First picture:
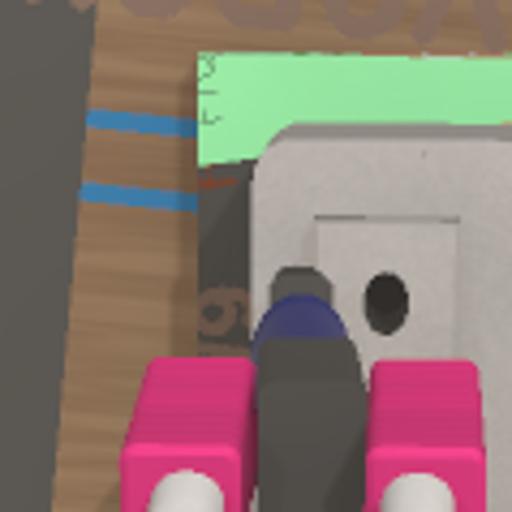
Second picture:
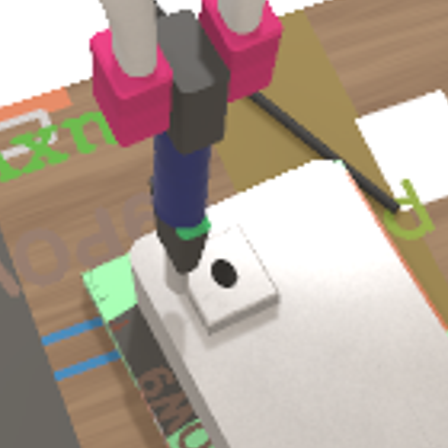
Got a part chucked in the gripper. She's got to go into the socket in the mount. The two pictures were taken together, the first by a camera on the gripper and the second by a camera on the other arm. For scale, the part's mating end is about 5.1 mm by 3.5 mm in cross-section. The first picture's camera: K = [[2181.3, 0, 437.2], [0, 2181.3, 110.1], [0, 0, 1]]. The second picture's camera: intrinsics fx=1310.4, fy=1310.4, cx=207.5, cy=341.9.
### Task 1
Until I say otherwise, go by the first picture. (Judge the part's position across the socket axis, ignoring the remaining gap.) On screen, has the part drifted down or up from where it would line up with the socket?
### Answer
Up

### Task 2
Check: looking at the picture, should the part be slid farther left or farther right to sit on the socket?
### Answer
Farther right

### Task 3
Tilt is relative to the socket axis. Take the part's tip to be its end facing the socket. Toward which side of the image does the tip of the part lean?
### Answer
Left
